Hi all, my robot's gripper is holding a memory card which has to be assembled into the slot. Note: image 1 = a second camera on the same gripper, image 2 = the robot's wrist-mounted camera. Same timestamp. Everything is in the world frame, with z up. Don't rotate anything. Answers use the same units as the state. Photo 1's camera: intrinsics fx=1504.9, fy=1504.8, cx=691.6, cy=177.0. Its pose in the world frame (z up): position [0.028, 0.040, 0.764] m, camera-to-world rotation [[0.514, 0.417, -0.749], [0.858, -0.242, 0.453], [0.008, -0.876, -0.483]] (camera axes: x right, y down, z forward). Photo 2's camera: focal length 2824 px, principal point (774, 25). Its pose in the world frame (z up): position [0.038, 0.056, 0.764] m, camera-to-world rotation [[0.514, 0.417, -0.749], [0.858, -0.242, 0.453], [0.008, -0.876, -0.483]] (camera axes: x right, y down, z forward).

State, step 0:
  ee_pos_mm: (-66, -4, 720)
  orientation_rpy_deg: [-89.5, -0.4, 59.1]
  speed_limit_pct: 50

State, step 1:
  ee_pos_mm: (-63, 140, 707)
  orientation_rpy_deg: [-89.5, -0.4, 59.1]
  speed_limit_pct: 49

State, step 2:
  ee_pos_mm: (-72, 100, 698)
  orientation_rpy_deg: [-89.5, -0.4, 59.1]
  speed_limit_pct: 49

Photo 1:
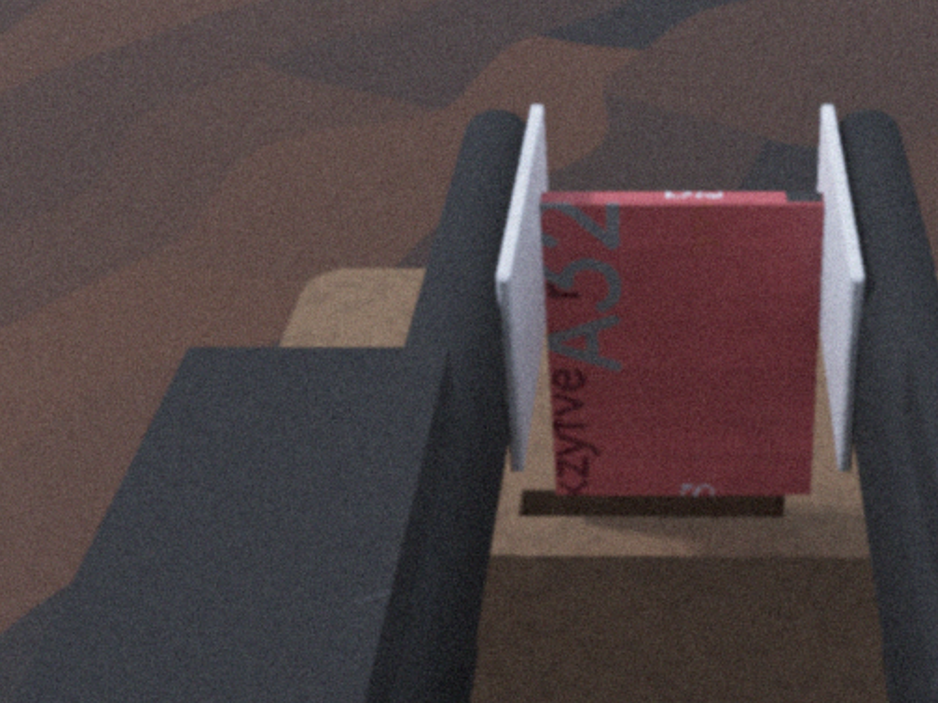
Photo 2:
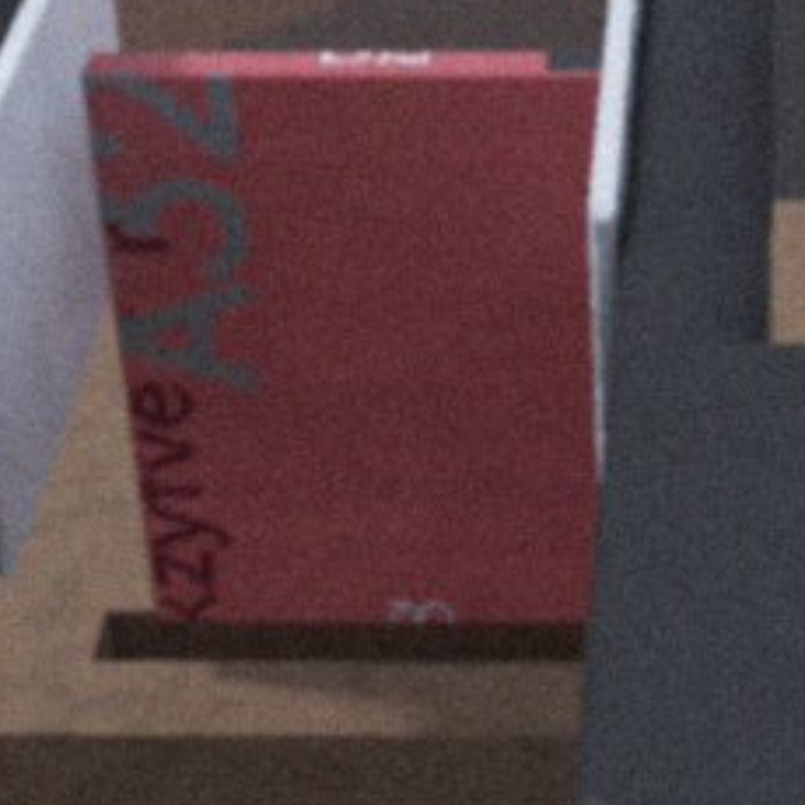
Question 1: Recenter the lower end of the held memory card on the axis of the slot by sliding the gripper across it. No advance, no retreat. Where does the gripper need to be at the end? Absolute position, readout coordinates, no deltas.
(-75, 98, 698)
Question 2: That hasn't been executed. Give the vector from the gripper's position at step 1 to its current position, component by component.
(-9, -40, -9)
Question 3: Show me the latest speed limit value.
49%
